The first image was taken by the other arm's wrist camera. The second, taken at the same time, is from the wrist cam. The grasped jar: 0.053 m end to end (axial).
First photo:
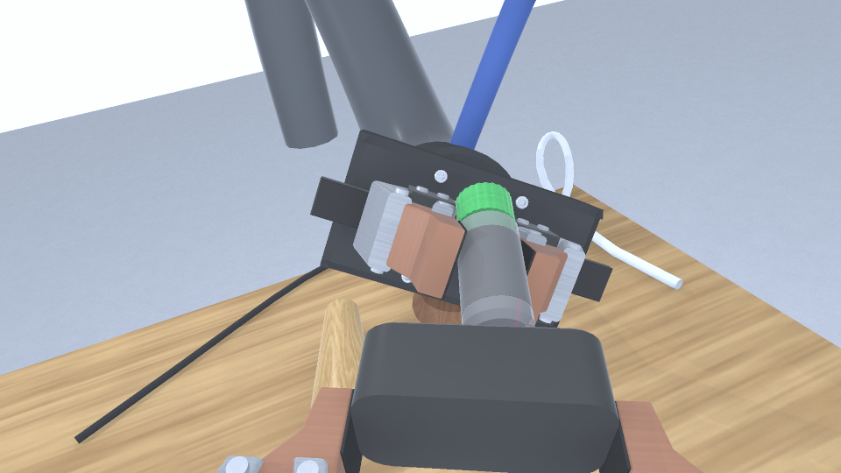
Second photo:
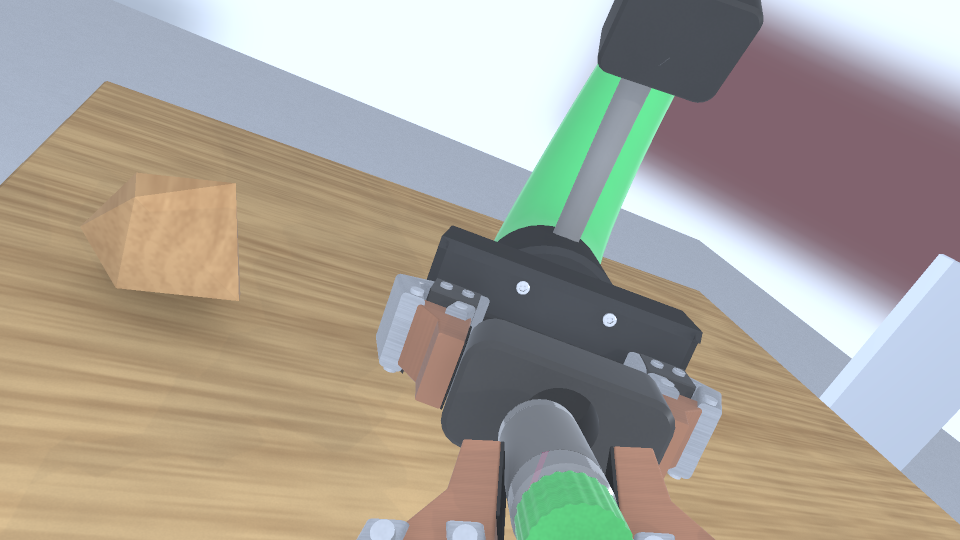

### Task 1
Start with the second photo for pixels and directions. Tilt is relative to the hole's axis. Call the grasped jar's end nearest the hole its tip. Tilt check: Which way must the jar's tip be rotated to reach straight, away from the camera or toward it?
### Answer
The tip must be rotated 5° toward the camera.
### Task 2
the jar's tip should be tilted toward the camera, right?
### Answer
yes
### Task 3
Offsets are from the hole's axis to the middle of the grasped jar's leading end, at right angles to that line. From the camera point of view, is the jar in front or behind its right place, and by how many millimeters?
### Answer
In front, 2.0 mm
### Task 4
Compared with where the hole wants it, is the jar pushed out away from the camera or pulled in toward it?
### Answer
Pulled in
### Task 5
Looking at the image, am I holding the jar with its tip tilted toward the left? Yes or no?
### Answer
Yes
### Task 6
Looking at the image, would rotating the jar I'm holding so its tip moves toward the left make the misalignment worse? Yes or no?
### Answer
Yes
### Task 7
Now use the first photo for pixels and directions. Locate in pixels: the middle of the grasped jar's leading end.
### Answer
[499, 334]
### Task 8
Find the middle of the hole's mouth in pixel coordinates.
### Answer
[478, 359]
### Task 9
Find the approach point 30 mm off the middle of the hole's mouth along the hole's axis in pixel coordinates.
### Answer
[477, 279]
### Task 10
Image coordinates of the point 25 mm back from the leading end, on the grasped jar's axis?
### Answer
[490, 265]
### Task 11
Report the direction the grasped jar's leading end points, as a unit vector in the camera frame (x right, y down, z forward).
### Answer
[0.00, 0.74, -0.67]
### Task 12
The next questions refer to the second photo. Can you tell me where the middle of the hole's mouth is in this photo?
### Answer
[558, 425]
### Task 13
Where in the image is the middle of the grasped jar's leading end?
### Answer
[537, 435]
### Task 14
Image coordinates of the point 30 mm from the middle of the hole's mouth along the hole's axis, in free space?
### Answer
[565, 487]
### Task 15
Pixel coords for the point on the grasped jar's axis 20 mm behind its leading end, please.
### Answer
[549, 470]
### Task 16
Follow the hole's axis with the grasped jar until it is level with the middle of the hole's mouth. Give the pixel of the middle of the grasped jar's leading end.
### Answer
[537, 419]
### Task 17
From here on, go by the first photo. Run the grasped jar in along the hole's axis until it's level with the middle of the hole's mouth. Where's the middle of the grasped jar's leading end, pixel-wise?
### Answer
[500, 361]
